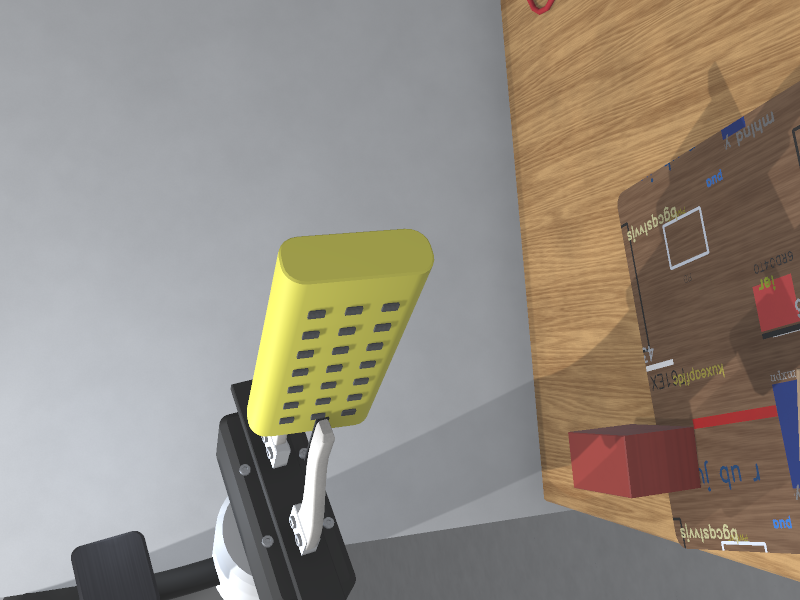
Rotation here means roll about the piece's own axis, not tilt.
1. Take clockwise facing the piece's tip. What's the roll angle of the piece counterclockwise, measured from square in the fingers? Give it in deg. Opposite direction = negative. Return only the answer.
-7.2

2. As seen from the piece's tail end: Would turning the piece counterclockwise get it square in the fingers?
no

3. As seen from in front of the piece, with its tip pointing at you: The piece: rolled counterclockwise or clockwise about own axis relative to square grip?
clockwise
